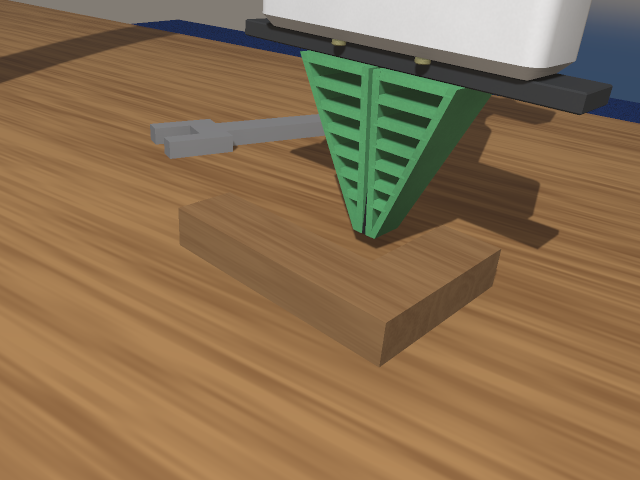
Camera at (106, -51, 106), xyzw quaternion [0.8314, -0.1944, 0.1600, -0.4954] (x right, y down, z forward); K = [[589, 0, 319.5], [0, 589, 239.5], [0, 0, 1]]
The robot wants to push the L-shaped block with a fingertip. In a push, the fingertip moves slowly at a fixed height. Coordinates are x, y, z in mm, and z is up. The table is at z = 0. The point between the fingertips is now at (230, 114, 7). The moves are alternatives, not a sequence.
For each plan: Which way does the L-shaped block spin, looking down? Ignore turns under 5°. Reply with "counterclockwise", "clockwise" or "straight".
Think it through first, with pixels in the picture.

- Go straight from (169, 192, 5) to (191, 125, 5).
Center of mass: (336, 268)
Path: (161, 181) to (271, 239)
Looking along the push, its line passes 1 mm left of the center of mass.
That leaves almost no lever to turn it.
Answer: straight

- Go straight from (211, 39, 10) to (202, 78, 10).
Center of mass: (336, 268)
Path: (469, 346) to (366, 282)
Looking along the push, its line passes 1 mm left of the center of mass.
That leaves almost no lever to turn it.
Answer: straight

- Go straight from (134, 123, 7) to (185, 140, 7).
Center of mass: (336, 268)
Path: (111, 264) to (240, 219)
Looking along the push, its line passes 50 mm left of the center of mass.
Pushing on the left turns it clockwise.
Answer: clockwise

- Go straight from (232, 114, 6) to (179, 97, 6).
Center of mass: (336, 268)
Path: (377, 231) to (272, 279)
Looking along the push, its line passes 11 mm right of the center of mass.
Pushing on the right turns it counterclockwise.
Answer: counterclockwise

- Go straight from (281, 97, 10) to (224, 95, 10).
Center of mass: (336, 268)
Path: (504, 220) to (390, 246)
Looking along the push, its line passes 2 mm right of the center of mass.
That leaves almost no lever to turn it.
Answer: straight

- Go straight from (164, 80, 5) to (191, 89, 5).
Center of mass: (336, 268)
Path: (249, 317) to (316, 283)
The line of the push goes through the center of mass.
That leaves almost no lever to turn it.
Answer: straight
